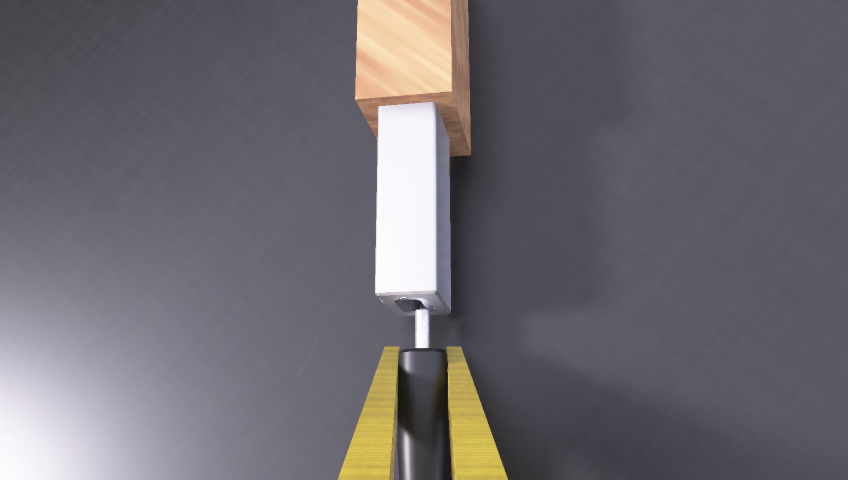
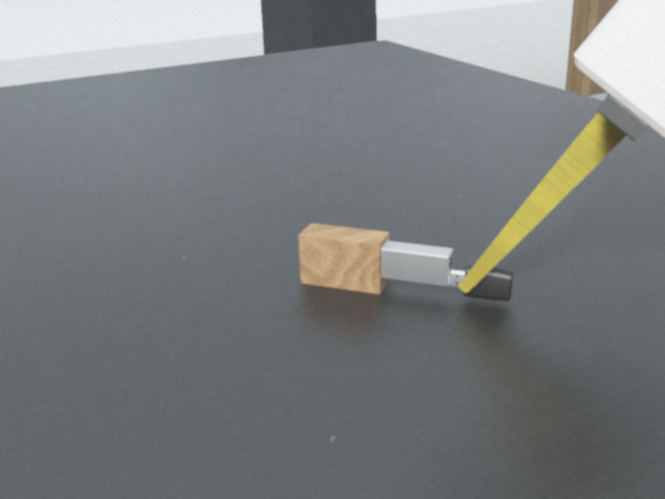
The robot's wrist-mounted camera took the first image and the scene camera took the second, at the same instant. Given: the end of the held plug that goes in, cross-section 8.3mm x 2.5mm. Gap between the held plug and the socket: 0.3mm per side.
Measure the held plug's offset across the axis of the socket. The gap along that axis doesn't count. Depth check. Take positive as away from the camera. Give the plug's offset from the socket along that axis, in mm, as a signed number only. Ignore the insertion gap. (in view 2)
+3

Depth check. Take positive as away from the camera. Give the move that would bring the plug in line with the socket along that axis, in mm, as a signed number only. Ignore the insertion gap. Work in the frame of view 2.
-3

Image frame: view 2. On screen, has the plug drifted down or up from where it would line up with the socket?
Down
